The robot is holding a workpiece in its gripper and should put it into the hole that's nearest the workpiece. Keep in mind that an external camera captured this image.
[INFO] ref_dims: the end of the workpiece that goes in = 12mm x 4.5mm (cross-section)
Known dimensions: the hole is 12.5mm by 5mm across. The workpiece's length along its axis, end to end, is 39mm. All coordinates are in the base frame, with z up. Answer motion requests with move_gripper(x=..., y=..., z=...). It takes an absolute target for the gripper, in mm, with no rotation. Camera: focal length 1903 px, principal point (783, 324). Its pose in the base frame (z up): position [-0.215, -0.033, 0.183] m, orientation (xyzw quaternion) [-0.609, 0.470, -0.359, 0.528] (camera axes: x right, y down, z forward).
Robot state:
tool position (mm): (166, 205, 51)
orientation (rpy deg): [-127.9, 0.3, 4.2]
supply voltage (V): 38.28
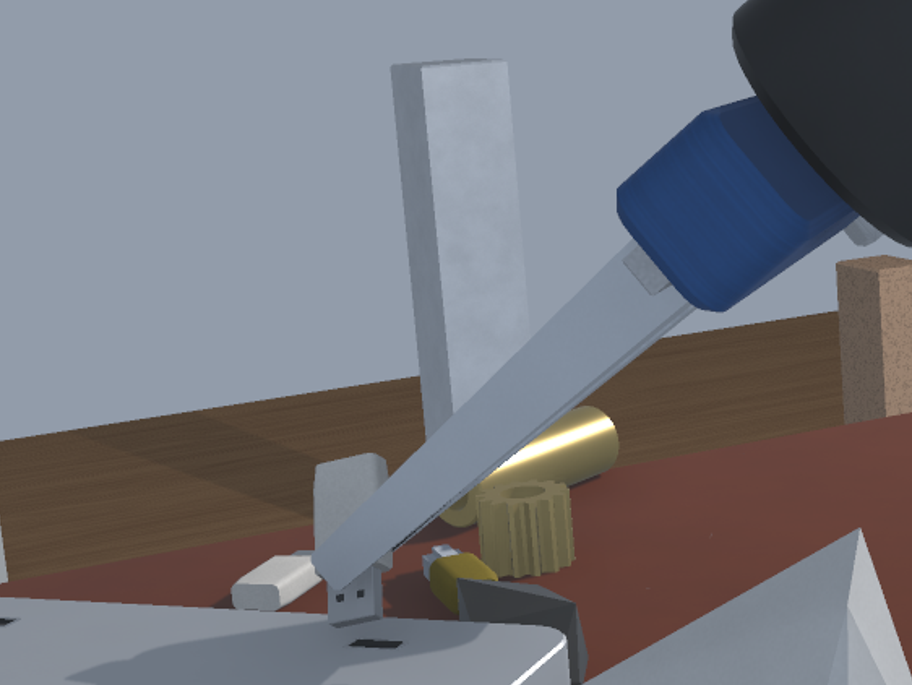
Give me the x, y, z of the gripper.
(166, 205, 51)

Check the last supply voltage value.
38.28 V

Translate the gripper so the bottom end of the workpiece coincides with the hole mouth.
move_gripper(x=167, y=201, z=45)
